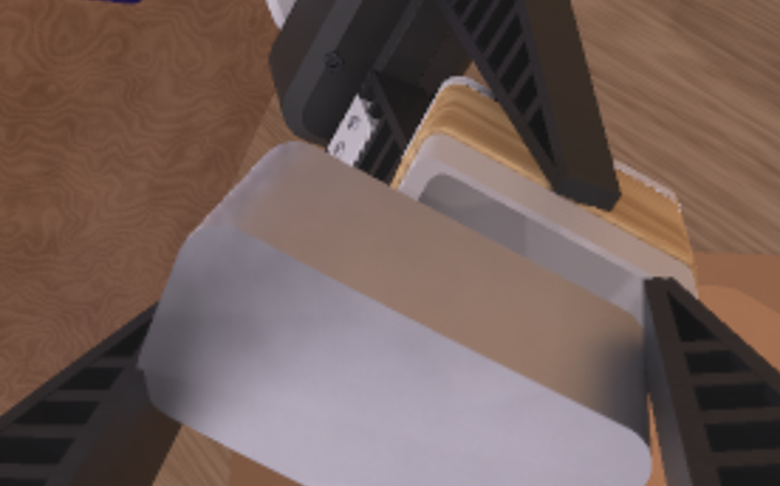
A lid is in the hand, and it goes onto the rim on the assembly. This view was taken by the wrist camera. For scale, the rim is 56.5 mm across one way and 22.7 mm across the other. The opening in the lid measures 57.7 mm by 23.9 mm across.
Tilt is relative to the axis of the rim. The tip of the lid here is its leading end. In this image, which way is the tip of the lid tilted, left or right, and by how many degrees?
Right, 2 degrees
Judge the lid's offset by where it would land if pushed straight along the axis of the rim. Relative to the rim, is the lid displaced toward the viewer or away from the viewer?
Toward the viewer
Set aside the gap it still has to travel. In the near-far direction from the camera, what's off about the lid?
It's too near the camera.
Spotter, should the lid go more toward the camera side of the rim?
No
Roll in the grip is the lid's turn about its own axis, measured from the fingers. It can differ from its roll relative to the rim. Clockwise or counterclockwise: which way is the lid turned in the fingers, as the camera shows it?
clockwise
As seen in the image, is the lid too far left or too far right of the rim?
Too far left
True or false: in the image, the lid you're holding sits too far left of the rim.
True
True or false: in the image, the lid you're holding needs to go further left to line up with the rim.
False
